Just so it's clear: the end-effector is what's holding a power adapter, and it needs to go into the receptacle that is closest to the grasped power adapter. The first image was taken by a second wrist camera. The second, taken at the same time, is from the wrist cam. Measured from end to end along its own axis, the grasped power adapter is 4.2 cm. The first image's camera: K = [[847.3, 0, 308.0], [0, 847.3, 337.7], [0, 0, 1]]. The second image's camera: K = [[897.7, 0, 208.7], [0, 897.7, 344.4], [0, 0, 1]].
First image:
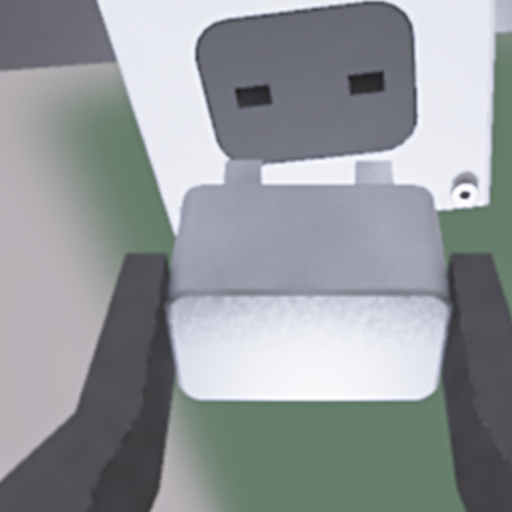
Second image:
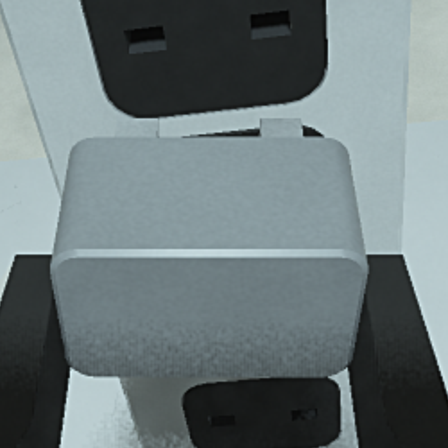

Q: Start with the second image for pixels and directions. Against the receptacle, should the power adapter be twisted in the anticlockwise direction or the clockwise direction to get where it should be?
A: anticlockwise
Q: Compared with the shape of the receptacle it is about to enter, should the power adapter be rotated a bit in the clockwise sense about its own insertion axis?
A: No
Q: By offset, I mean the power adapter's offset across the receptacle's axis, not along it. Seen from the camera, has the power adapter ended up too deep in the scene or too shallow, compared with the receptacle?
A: Too deep
